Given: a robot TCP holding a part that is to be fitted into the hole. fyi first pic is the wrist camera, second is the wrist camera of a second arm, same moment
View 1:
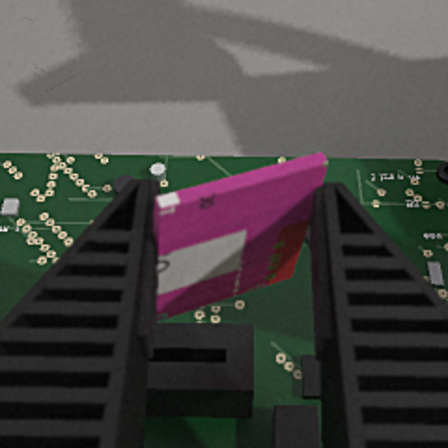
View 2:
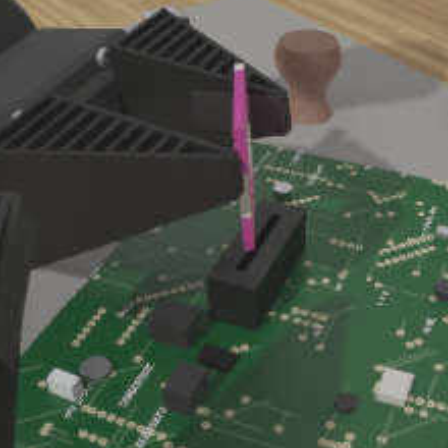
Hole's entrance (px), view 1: (158, 354)
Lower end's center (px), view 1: (223, 294)
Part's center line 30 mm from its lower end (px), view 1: (243, 187)
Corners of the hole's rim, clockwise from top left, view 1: (91, 347), (225, 349), (225, 361), (89, 360)
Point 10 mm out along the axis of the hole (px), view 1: (153, 329)
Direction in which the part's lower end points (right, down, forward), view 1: [-0.11, 0.63, 0.77]
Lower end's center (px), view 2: (249, 213)
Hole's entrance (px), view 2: (259, 241)
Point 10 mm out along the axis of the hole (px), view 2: (258, 208)
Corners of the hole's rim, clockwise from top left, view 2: (272, 213), (281, 215), (243, 271), (234, 269)
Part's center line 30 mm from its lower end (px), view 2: (239, 101)
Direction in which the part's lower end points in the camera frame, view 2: [0.04, 0.80, 0.61]
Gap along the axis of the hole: 17 mm
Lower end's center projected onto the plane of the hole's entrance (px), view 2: (251, 272)
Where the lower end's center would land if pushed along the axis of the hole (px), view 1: (224, 340)
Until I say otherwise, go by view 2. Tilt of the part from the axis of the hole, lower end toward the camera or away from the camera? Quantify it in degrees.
Away, 5°
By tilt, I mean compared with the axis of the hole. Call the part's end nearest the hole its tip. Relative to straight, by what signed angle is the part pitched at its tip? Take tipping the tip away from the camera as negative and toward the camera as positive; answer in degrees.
-5°
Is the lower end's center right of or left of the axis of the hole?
Left
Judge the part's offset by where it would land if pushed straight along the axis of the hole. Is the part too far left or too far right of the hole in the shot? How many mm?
Left, 2 mm
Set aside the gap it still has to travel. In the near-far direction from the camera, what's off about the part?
It's too near the camera.
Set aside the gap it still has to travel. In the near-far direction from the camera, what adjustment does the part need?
Move it farther from the camera.
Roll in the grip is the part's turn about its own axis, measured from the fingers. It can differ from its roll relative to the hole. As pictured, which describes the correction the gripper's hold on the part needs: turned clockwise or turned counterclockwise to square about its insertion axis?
It needs to be turned clockwise.
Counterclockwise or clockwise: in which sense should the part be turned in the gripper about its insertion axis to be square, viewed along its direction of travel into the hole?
Clockwise
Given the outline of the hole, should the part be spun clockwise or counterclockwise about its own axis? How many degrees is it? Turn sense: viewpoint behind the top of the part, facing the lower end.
Clockwise, 23°
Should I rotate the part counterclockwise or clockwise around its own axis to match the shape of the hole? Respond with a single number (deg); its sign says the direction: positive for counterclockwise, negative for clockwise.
-23
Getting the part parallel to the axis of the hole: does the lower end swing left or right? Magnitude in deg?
Left, 3°
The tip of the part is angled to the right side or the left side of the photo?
It is angled to the right side.
